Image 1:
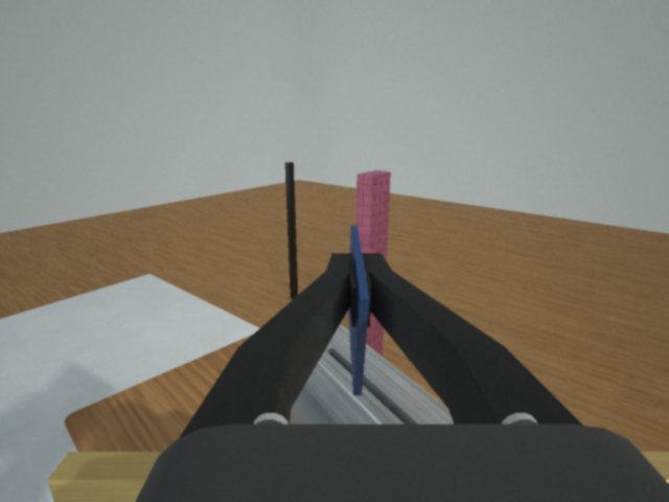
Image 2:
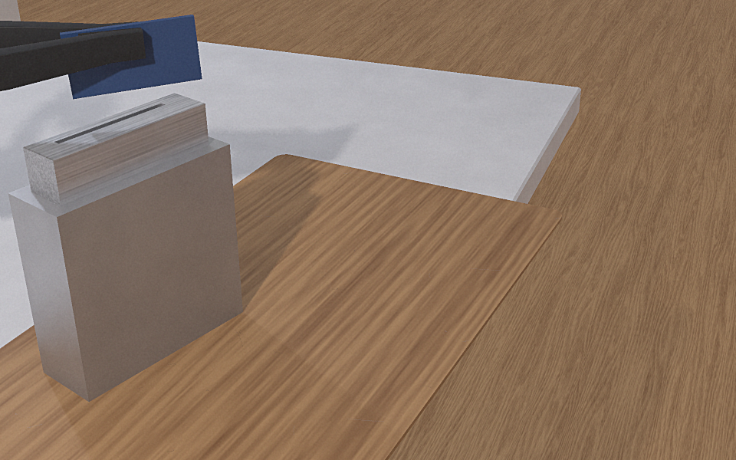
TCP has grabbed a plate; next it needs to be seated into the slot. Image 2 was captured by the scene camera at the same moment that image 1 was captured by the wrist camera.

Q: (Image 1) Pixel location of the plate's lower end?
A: [353, 336]
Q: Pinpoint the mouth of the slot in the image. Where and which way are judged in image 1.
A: [376, 392]
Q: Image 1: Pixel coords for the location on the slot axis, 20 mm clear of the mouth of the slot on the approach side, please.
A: [378, 345]
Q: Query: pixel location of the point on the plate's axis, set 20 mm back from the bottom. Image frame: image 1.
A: [355, 290]
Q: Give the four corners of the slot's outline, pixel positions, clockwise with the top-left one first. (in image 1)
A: [325, 350], [332, 347], [450, 453], [441, 459]
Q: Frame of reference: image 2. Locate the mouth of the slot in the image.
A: [112, 122]
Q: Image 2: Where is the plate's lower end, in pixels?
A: [138, 88]
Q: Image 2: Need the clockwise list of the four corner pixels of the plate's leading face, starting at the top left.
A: [72, 97], [201, 77], [202, 79], [73, 99]
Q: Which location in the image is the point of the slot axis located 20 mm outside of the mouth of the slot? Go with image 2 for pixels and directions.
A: [107, 86]
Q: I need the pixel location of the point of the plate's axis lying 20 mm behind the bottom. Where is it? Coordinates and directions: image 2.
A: [132, 52]
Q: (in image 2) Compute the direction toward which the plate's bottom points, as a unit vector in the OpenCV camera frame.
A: [0.04, 0.86, 0.52]
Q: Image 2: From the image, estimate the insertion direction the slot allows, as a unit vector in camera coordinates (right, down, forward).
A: [0.01, 0.88, 0.47]
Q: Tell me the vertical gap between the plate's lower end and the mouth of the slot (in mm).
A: 14.0
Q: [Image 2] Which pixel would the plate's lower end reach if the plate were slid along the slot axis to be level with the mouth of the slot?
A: [141, 113]
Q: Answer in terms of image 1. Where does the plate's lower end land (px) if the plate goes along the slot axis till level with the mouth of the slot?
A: [352, 366]
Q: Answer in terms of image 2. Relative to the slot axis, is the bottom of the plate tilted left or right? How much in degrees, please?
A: 2 degrees right
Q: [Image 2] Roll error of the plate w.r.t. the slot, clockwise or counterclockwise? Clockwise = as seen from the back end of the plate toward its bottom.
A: Clockwise
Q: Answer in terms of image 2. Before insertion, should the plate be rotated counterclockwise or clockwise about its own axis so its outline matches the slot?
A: Counterclockwise
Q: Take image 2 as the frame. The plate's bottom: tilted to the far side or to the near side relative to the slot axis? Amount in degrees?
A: 2 degrees to the far side
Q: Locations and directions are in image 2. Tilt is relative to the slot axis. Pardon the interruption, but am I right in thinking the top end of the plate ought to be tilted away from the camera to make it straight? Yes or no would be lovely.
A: Yes
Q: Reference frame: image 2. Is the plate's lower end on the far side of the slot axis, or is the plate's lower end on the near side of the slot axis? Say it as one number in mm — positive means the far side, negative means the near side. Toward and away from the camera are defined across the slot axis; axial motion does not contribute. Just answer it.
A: 9.3
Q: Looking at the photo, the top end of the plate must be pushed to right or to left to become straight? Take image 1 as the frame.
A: left
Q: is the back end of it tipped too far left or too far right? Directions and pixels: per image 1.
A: right
